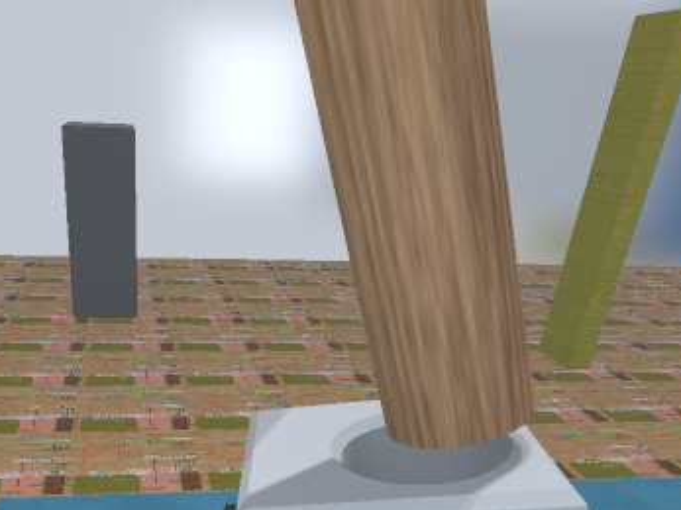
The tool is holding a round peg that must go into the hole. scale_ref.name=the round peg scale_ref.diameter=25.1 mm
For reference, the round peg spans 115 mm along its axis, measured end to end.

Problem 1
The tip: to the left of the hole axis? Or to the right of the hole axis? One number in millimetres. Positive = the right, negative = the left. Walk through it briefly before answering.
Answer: Tip at (457, 417), hole at (417, 443)
Gap along the axis ≈ 4.8 mm
Pushed straight in, it lands at (457, 441)
Its miss has a component of 39.4 px to the right
Scale that way ≈ 5.76 px/mm
Offset = 39.4 / 5.76 = 6.8 mm
So: 6.8

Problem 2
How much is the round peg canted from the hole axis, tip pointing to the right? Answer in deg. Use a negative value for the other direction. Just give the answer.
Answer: 9

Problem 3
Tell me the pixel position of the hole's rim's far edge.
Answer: (419, 413)

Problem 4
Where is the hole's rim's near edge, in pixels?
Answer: (415, 479)

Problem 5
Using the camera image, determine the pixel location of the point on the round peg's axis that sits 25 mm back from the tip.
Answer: (434, 279)

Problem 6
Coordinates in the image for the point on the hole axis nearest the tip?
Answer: (417, 419)

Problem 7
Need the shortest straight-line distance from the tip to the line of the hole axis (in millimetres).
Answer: 6.9
